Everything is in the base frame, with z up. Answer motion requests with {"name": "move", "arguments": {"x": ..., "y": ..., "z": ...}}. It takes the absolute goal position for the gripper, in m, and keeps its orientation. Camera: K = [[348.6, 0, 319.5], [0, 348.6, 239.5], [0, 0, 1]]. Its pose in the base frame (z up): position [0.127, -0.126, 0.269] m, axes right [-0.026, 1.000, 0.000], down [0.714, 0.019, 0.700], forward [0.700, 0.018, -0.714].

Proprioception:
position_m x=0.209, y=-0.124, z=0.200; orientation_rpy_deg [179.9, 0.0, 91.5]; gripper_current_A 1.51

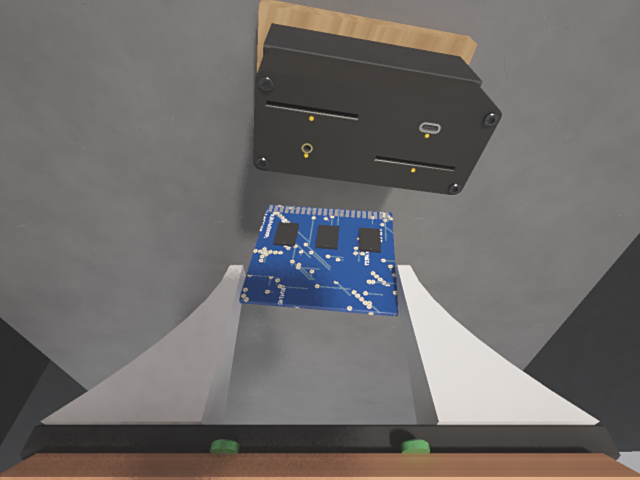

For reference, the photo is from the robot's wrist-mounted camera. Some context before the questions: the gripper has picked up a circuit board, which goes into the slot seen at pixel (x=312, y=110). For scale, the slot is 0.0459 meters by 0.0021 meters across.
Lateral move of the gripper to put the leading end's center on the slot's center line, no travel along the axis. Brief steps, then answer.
Now at x=0.209, y=-0.124, z=0.200
Move by x=-0.006, y=-0.007, z=0.000
x: 0.209 - 0.006 = 0.203
y: -0.124 - 0.007 = -0.131
z: 0.200 + 0.000 = 0.200
Answer: {"name": "move", "arguments": {"x": 0.203, "y": -0.131, "z": 0.200}}
